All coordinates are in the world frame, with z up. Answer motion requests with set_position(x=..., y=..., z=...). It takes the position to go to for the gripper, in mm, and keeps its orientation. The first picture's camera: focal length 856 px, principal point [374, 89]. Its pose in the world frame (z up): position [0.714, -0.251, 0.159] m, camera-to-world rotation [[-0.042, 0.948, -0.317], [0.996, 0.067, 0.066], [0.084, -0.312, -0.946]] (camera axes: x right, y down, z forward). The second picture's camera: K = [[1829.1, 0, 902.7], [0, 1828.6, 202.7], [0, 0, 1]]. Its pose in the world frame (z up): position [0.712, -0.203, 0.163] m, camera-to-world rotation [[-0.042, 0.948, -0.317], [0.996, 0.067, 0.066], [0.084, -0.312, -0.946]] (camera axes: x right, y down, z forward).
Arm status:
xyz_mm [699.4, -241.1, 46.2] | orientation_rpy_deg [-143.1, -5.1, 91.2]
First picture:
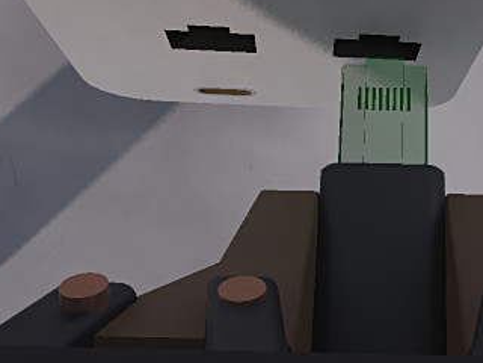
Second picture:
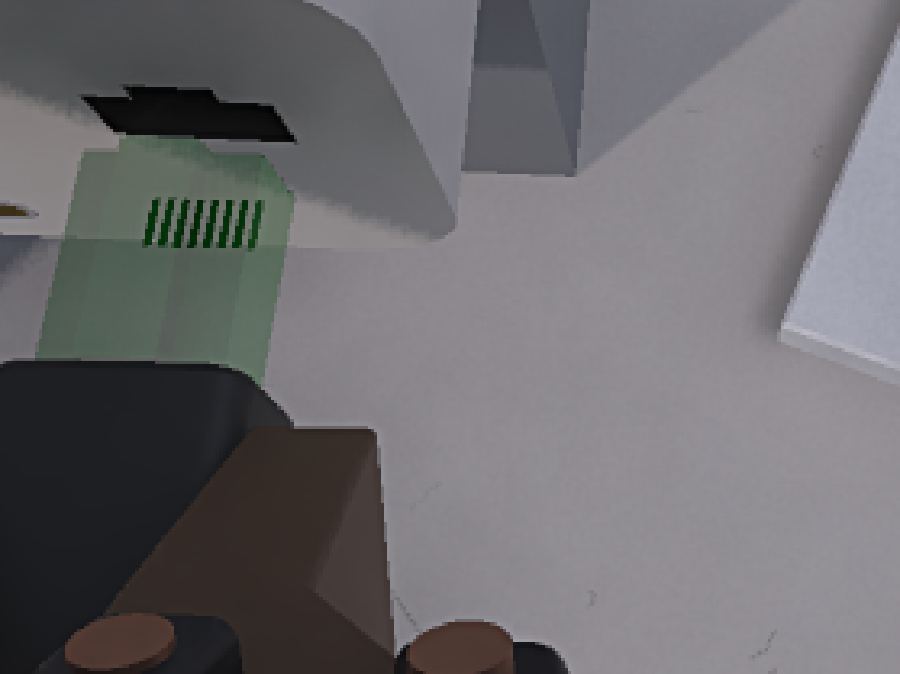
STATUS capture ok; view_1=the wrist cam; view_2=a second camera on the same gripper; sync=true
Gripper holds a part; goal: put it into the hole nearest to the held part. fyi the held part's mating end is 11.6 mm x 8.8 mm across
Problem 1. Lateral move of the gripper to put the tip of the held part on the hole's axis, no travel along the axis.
set_position(x=699.4, y=-242.2, z=44.4)

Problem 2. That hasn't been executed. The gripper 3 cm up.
set_position(x=699.4, y=-241.1, z=76.2)
